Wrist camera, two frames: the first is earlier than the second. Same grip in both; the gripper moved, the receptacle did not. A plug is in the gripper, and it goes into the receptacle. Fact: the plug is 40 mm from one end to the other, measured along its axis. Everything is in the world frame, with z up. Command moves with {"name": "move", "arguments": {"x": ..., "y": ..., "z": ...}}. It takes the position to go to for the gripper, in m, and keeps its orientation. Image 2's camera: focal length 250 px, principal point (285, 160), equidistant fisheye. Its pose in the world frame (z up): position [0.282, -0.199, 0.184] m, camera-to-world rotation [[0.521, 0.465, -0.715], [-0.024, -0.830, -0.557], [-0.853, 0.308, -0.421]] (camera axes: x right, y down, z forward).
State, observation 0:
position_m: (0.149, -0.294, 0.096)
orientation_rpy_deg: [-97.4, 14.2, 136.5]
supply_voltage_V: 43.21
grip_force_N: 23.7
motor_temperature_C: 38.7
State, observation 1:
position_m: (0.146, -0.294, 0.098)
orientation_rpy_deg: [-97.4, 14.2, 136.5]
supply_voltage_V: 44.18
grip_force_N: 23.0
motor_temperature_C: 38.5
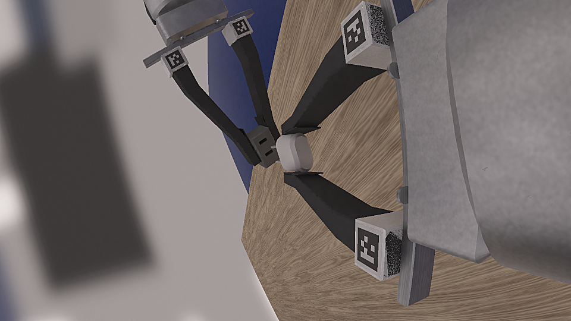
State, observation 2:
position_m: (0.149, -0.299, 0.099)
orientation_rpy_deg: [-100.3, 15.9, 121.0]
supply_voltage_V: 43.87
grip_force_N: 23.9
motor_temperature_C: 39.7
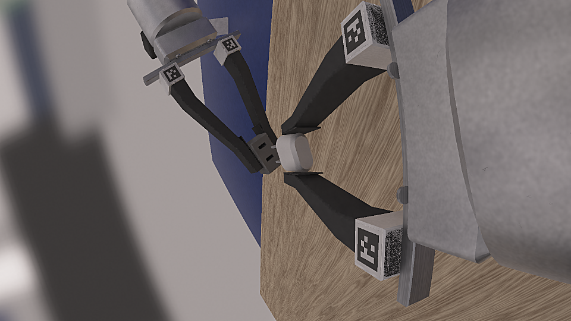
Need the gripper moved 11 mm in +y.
{"name": "move", "arguments": {"x": 0.149, "y": -0.288, "z": 0.099}}
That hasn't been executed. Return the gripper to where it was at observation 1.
{"name": "move", "arguments": {"x": 0.146, "y": -0.294, "z": 0.098}}
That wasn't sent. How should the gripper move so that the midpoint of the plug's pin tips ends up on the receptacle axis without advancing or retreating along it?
{"name": "move", "arguments": {"x": 0.148, "y": -0.297, "z": 0.100}}
